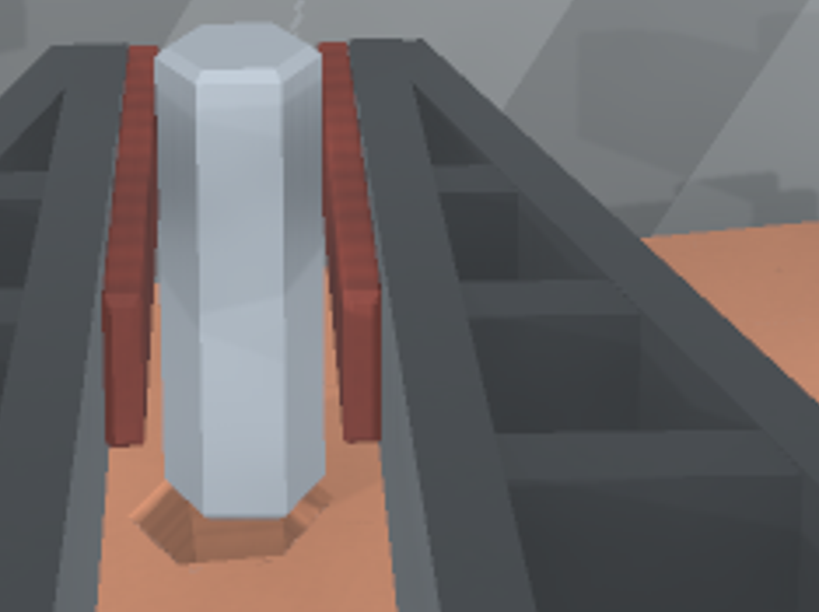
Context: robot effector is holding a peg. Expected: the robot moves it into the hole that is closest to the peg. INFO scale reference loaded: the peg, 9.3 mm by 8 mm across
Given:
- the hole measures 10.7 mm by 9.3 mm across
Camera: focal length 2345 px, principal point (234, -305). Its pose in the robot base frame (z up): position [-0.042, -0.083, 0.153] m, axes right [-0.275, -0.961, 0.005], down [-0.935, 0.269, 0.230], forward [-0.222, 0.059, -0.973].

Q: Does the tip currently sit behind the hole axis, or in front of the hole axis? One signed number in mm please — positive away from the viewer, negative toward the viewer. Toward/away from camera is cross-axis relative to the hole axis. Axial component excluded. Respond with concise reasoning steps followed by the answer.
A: Tip at (244, 485), hole at (230, 507)
Gap along the axis ≈ 0.5 mm
Pushed straight in, it lands at (245, 493)
Its miss has a component of 11.9 px away from the viewer
Scale that way ≈ 9.77 px/mm
Offset = 11.9 / 9.77 = 1.2 mm
Answer: 1.2
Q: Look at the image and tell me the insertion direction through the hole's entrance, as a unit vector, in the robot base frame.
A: [-0.98, 0.18, 0.00]
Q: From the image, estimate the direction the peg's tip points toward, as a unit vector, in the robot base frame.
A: [-0.97, 0.26, 0.01]
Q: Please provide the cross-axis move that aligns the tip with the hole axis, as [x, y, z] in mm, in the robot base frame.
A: [0.2, 0.8, 1.3]
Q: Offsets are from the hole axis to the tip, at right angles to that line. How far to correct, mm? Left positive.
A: 0.9 mm
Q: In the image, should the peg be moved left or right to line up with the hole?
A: Left
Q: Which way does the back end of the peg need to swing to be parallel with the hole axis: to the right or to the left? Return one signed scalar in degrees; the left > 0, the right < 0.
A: 5
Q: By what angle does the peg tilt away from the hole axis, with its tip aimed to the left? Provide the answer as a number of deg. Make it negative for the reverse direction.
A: 5
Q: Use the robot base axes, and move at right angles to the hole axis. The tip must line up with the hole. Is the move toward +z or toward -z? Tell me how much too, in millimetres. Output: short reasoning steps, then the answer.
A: Move to the right ≈ -0.9 mm, along [-0.18, -0.98, -0.06]
Move away from the viewer ≈ -1.2 mm, along [0.01, 0.06, -1.00]
z: -0.9 × -0.06 + -1.2 × -1.0 = 1.3 mm
Answer: +z, 1.3 mm
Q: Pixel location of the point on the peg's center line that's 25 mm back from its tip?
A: (238, 79)
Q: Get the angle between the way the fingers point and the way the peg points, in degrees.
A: 90°
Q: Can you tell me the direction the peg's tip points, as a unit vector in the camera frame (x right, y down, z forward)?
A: [0.01, 0.97, 0.22]
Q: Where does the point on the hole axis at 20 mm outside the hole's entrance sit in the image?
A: (194, 185)
